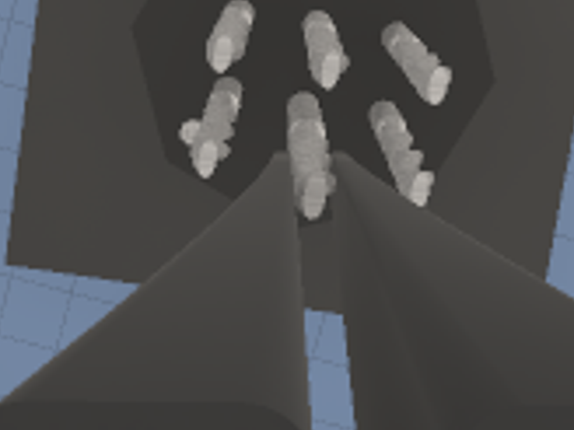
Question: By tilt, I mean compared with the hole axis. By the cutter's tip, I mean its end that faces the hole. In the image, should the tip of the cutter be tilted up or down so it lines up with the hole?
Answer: up
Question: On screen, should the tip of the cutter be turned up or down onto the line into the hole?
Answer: up
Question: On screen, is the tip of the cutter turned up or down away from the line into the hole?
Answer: down
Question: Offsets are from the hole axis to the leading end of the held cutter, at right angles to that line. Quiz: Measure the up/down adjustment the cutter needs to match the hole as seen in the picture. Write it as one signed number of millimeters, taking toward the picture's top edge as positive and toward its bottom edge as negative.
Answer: -1.7 mm
